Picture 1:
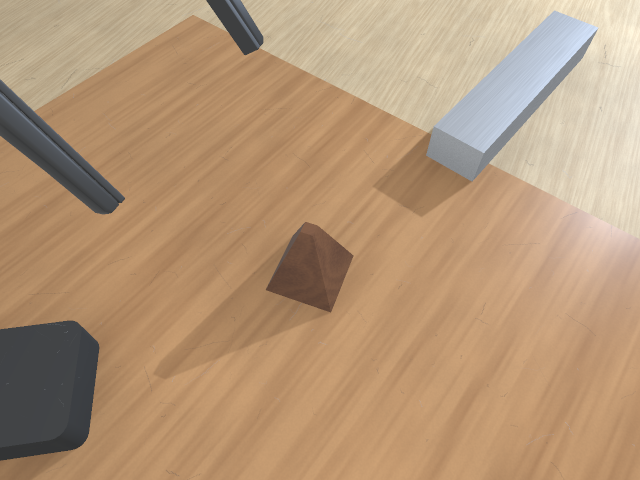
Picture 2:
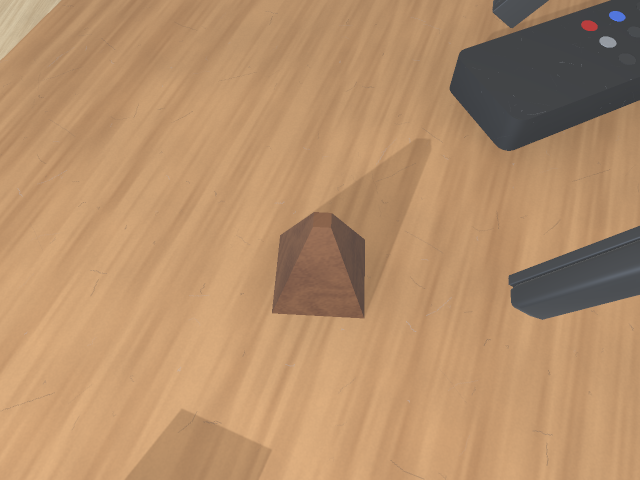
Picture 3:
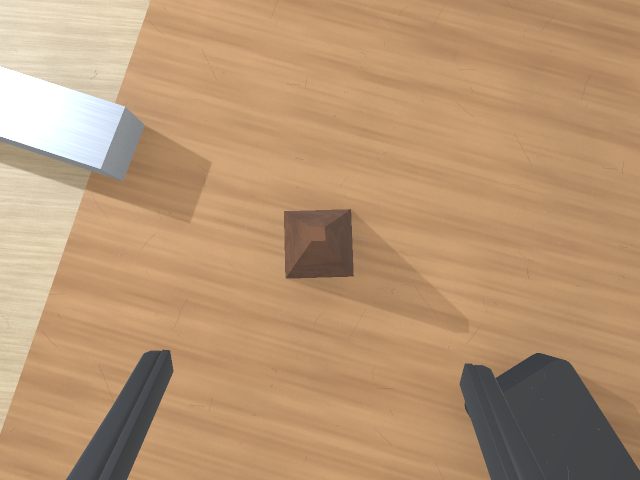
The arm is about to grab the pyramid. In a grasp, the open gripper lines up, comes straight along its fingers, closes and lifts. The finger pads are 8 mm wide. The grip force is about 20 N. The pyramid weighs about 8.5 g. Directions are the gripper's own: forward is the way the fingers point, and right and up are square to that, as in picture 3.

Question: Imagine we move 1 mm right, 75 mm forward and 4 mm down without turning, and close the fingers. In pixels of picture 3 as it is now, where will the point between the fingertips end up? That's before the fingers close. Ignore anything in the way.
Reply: (323, 246)

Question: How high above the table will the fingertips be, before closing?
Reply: 15 mm

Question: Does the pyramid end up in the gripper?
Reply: Yes.
